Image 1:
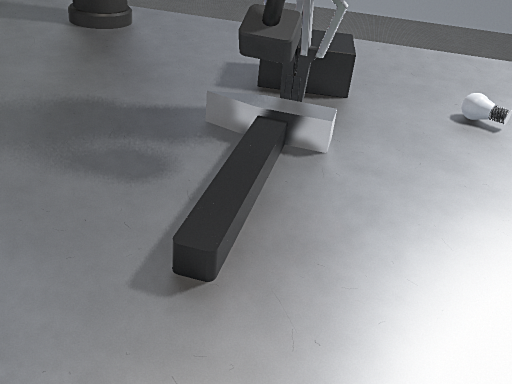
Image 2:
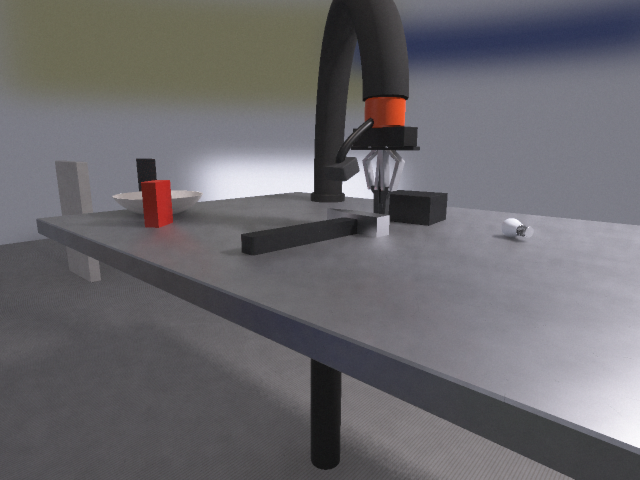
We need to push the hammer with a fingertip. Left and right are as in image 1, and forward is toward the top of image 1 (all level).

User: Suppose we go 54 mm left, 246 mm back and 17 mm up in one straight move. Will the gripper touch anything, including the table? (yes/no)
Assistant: yes
